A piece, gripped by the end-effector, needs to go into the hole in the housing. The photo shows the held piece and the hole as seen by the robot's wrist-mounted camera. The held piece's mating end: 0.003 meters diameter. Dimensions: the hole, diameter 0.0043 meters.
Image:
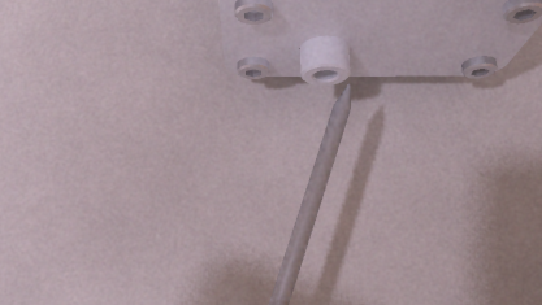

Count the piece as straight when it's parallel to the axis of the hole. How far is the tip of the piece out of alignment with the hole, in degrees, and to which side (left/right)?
19 degrees, right
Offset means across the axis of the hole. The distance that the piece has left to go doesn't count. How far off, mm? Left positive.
-4 mm
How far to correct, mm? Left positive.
4 mm
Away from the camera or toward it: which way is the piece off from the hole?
toward
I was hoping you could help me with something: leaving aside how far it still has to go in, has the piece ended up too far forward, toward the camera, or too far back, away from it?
forward
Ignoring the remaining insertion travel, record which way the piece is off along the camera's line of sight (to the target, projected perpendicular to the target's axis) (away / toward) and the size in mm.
Toward, 1 mm
